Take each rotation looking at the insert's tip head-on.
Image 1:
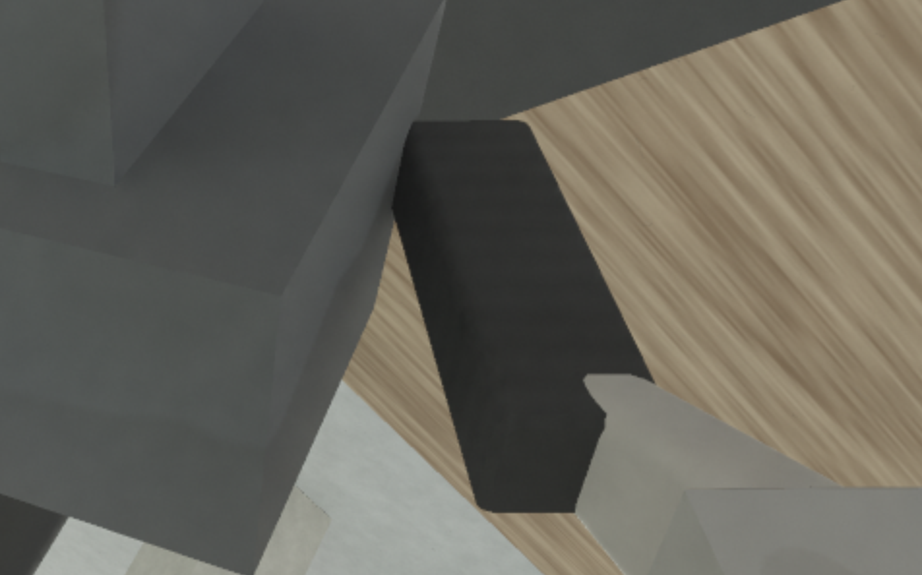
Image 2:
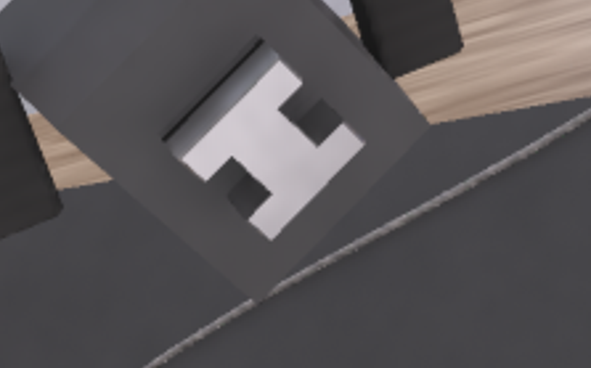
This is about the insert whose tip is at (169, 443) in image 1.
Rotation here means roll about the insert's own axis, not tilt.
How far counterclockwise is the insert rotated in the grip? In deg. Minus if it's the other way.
25
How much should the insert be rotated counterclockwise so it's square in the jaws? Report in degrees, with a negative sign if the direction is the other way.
-25
